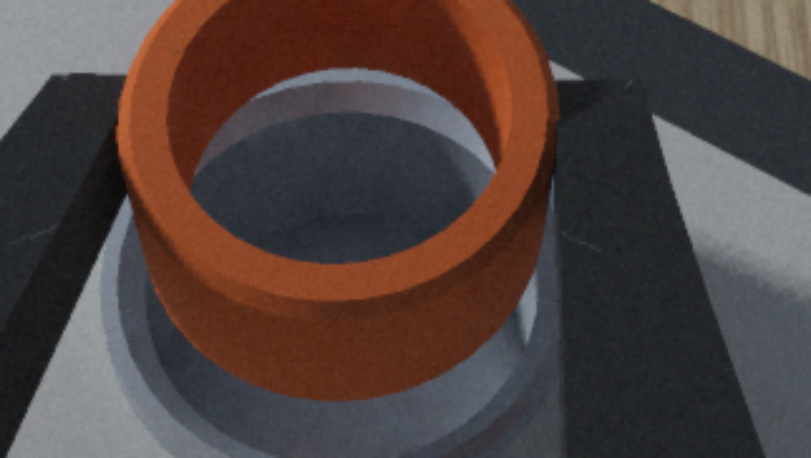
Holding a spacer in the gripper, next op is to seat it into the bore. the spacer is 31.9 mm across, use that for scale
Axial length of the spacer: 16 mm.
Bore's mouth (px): (343, 261)
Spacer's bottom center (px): (345, 203)
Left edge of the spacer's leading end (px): (142, 211)
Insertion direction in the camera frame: [-0.07, 0.70, 0.71]
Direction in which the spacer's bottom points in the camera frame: [-0.05, 0.63, 0.77]
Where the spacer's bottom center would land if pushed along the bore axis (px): (345, 260)
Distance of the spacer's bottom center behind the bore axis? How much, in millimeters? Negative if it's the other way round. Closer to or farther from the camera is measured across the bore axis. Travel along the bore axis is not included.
0.1
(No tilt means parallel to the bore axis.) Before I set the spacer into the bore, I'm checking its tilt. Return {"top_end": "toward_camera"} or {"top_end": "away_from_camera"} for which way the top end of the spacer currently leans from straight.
{"top_end": "toward_camera"}
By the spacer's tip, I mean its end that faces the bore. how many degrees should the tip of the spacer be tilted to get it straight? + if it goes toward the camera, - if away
+5°
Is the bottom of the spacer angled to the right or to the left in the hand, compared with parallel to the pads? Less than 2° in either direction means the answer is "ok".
Left
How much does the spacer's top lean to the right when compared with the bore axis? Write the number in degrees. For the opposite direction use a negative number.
-1
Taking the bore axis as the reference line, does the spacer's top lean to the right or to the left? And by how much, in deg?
1° left
